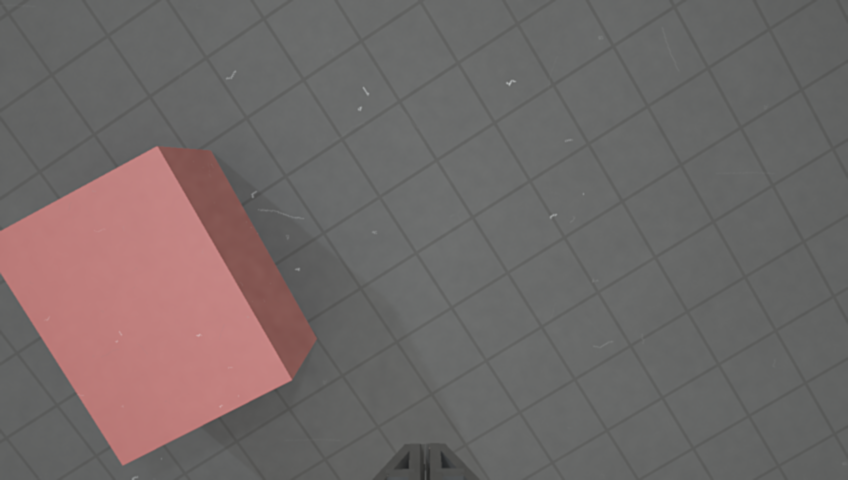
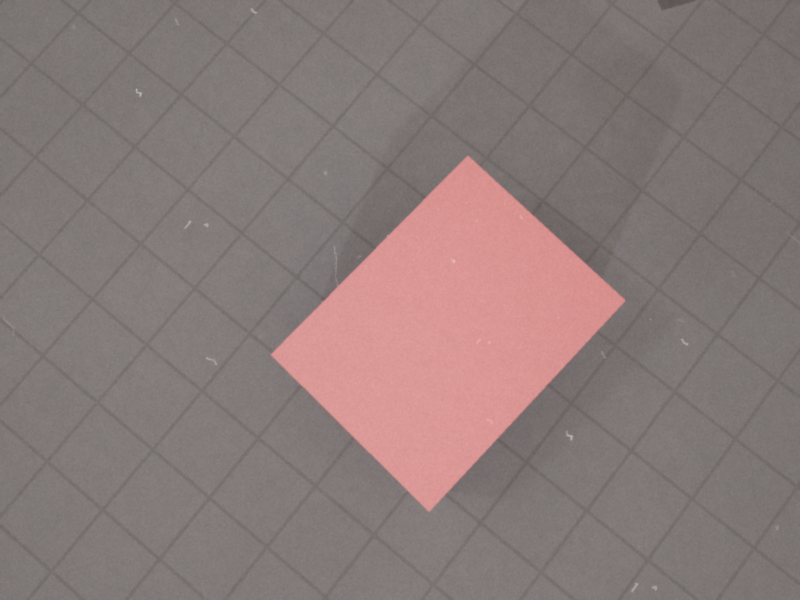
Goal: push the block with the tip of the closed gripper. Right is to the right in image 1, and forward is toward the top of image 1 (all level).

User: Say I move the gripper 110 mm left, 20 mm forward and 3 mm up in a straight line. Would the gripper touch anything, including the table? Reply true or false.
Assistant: false
